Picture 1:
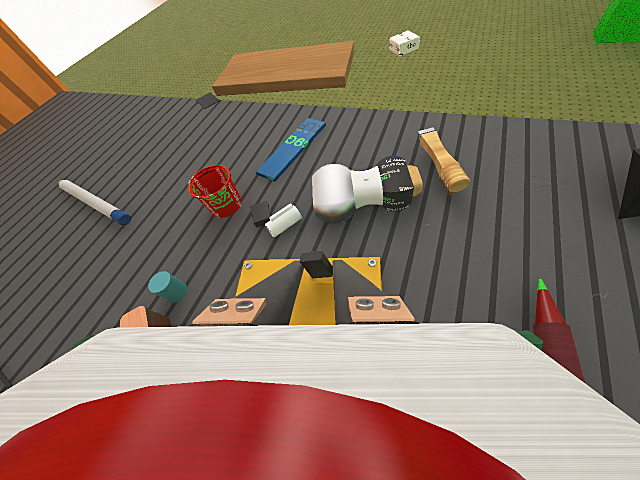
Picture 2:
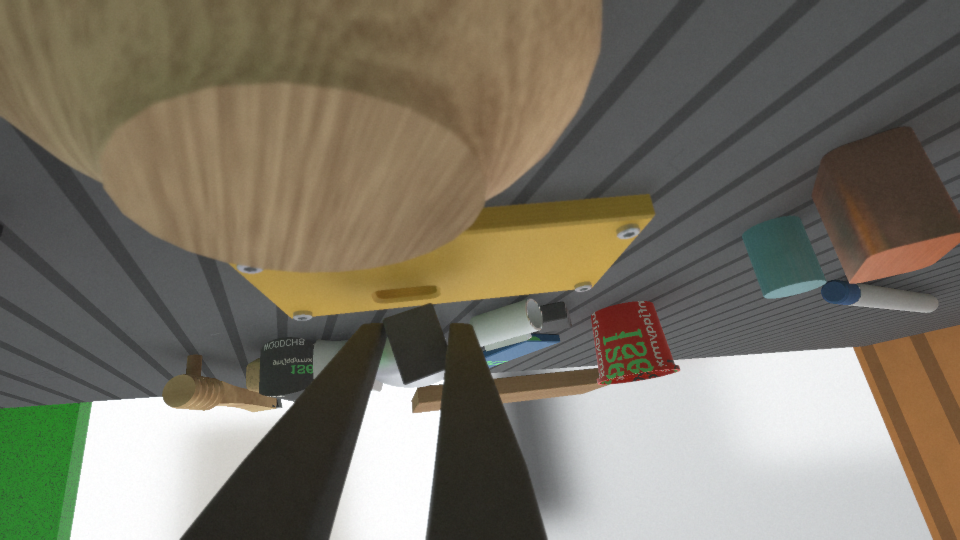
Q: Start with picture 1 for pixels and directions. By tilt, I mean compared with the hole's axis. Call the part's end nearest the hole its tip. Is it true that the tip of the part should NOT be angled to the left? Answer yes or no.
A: no

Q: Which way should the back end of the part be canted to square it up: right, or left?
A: It should be canted right.

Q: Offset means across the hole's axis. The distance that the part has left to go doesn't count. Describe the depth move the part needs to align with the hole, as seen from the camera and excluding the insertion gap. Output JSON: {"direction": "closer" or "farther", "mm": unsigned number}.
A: {"direction": "farther", "mm": 2}

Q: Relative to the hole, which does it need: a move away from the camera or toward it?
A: away

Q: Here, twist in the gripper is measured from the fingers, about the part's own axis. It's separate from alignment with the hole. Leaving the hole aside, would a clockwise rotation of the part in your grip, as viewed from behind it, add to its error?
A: Yes

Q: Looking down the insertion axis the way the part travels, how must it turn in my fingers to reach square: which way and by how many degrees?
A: Counterclockwise, 10 degrees

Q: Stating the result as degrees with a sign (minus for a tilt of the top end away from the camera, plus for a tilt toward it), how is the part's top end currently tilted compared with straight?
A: -13°

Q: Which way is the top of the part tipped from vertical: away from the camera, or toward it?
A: away

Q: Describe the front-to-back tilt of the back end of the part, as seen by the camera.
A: Leaning away from the camera

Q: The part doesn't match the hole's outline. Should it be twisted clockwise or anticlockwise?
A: anticlockwise

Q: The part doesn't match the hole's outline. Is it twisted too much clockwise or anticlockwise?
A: clockwise
